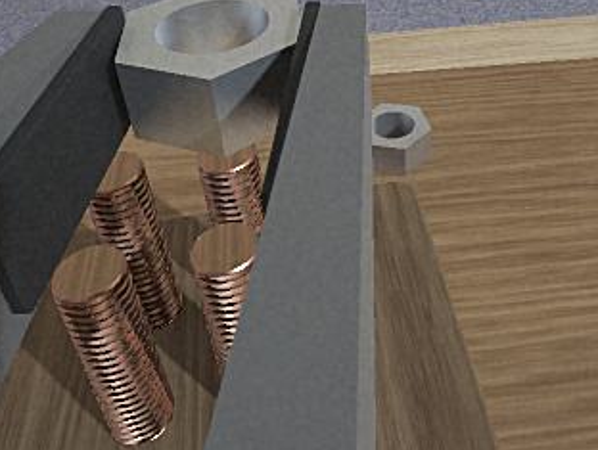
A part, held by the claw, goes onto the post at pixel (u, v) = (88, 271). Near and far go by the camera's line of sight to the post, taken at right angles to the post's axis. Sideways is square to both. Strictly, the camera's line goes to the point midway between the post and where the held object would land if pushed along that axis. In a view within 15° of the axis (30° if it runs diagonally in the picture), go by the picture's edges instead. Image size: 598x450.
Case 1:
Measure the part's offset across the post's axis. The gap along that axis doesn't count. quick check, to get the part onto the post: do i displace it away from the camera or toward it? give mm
away from the camera, 30.9 mm

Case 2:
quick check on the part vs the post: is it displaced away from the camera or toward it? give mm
toward the camera, 30.9 mm

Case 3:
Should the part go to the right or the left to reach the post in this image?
The left

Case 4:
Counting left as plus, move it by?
30.2 mm
